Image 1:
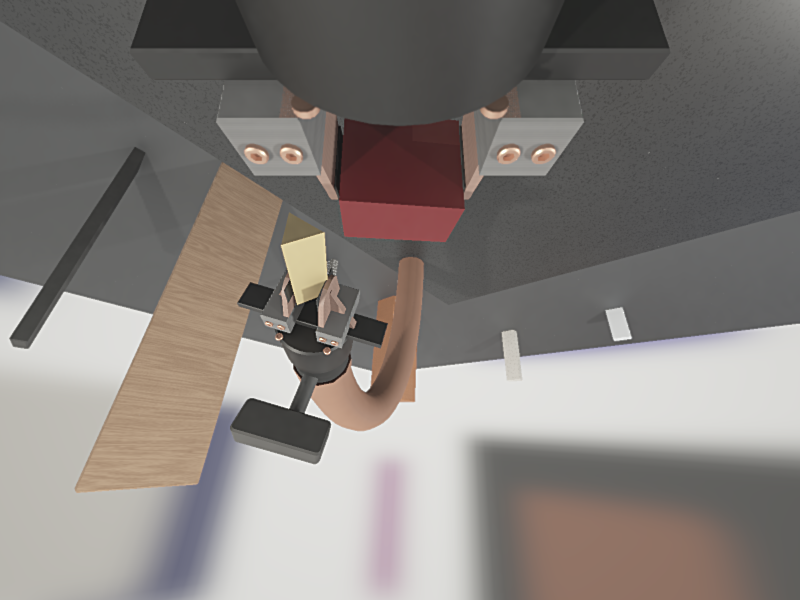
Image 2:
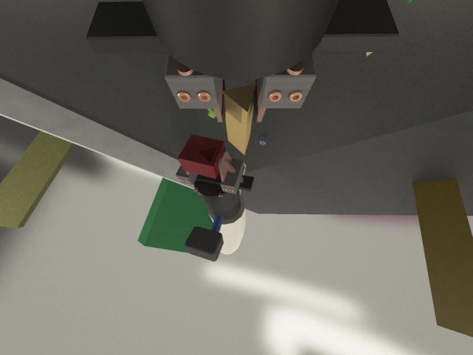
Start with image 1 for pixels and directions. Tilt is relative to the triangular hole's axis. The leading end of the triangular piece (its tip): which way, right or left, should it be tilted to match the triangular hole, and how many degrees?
Left, 7°
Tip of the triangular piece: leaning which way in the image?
Right
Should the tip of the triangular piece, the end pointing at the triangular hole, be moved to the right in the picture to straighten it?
No
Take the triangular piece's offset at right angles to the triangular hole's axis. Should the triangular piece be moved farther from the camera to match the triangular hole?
No
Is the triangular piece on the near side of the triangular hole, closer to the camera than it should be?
No
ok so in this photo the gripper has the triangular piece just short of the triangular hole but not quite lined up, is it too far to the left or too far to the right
too far to the left
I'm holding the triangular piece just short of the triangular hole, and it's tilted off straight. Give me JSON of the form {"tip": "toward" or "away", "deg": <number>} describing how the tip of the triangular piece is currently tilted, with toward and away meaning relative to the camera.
{"tip": "away", "deg": 13}
